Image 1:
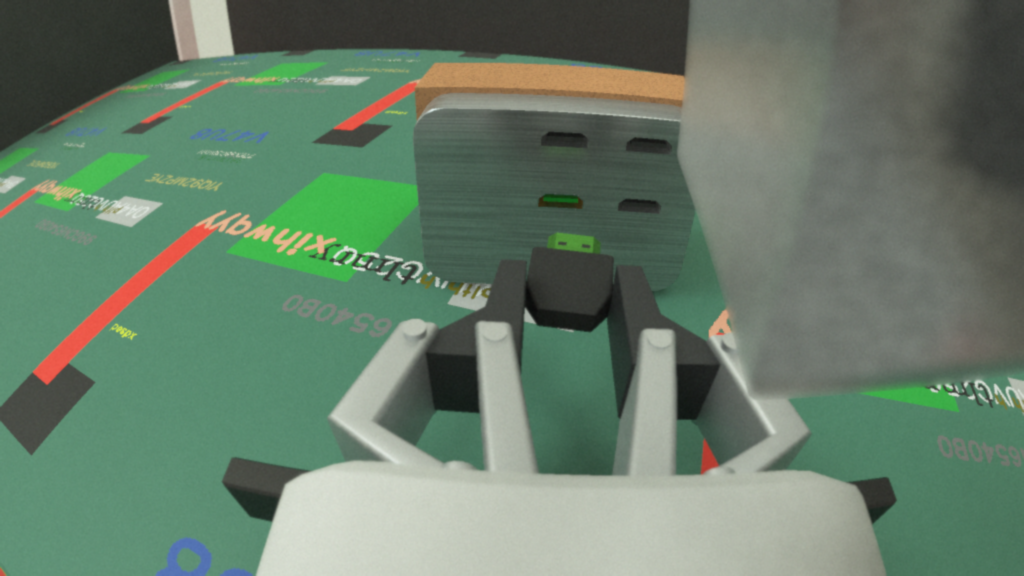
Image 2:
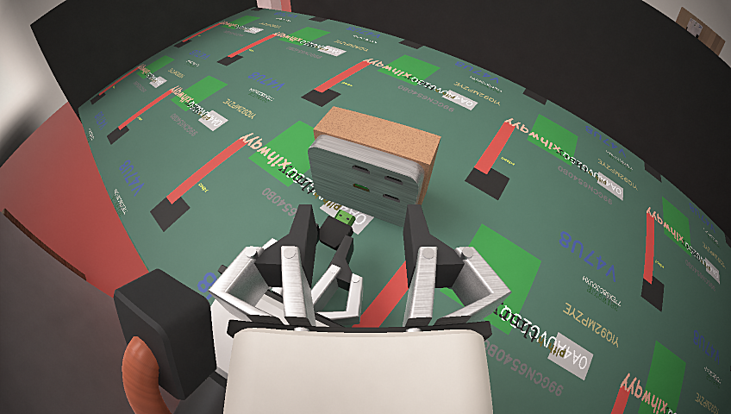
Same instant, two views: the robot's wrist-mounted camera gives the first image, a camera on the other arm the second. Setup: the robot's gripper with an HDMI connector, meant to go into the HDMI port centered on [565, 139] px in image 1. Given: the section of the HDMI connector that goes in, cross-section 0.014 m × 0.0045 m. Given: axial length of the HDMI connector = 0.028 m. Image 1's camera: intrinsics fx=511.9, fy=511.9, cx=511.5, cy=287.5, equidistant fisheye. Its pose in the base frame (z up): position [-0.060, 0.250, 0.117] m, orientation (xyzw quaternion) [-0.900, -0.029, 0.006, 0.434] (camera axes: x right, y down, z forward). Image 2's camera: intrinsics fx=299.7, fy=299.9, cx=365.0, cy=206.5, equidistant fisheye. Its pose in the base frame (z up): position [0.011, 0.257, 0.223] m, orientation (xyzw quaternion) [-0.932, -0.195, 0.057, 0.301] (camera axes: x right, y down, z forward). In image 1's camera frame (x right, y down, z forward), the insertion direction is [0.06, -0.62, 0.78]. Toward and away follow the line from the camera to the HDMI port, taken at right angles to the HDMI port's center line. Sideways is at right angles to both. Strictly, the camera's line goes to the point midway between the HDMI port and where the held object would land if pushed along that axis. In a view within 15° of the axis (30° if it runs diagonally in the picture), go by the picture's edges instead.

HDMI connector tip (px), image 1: [574, 240]
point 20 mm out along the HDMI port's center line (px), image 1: [567, 167]
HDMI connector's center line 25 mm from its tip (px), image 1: [566, 311]
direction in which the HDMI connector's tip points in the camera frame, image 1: [0.16, -0.73, 0.66]
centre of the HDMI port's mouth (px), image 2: [360, 169]
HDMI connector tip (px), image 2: [347, 213]
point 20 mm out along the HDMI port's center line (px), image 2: [349, 188]
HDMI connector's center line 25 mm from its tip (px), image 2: [329, 241]
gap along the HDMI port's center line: 30.3 mm
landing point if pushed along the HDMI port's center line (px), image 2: [364, 184]
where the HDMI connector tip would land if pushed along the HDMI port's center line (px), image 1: [570, 188]
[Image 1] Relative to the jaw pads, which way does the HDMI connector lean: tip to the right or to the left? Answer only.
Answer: right
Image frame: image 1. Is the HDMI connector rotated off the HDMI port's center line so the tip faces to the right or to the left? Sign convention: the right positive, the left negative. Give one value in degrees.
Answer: 7
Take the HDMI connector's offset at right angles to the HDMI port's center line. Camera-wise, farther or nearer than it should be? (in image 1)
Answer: Farther
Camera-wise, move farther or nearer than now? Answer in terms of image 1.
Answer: Nearer
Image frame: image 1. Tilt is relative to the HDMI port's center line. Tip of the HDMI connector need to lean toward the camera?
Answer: No
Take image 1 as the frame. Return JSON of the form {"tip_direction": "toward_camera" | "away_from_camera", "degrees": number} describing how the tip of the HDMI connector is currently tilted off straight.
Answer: {"tip_direction": "toward_camera", "degrees": 8}
